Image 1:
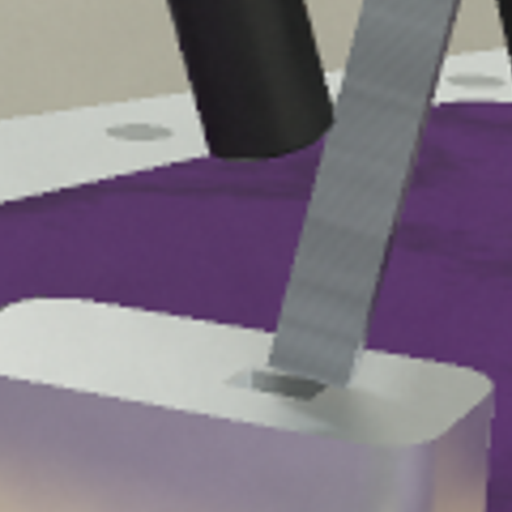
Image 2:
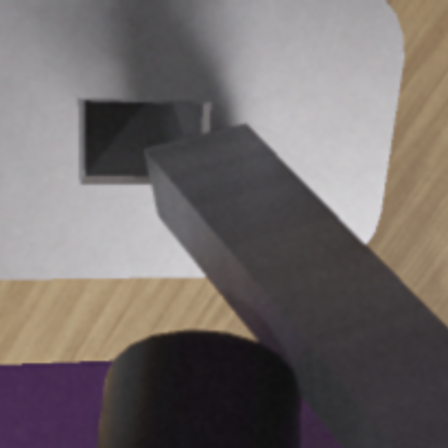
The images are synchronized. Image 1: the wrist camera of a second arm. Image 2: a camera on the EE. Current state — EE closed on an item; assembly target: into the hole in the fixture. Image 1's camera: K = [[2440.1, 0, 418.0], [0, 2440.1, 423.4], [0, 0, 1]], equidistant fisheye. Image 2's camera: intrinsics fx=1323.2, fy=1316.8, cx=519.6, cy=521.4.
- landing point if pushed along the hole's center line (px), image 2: (196, 155)
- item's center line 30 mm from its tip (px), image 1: (384, 102)
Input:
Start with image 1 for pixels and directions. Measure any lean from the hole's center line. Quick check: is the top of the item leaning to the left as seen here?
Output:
No.
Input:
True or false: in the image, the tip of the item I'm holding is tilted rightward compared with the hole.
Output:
False
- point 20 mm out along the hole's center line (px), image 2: (187, 276)
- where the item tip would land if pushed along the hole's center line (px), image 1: (311, 391)
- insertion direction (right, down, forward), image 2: [-0.34, -0.67, 0.66]
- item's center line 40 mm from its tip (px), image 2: (436, 433)
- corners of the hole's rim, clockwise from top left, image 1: (226, 383), (252, 365), (331, 380), (306, 398)
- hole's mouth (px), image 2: (144, 143)
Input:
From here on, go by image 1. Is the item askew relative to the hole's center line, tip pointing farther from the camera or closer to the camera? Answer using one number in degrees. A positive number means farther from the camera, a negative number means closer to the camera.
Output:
1
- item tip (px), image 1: (312, 370)
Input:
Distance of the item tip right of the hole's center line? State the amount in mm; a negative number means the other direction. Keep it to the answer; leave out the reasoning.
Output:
3.5
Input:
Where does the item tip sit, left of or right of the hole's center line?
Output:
right
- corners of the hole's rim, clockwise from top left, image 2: (84, 103), (204, 107), (200, 180), (85, 178)
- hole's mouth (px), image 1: (279, 381)
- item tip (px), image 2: (201, 169)
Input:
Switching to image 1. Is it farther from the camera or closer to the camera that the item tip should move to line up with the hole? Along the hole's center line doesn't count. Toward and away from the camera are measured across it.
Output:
farther
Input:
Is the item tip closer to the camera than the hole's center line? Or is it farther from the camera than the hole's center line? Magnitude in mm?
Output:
closer, 2.6 mm
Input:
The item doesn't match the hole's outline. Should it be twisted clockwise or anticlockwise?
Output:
clockwise
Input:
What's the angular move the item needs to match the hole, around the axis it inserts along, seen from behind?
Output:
11 degrees clockwise
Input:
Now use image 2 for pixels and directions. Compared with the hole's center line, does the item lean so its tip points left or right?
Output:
left
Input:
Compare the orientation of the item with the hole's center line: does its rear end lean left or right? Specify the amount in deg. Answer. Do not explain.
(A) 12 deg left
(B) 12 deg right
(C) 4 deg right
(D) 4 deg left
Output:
B
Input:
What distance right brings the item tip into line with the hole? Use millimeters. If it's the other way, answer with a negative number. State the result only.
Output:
-3.7
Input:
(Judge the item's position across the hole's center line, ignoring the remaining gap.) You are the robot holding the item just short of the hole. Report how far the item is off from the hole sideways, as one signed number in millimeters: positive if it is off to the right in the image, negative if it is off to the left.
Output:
+3.7 mm
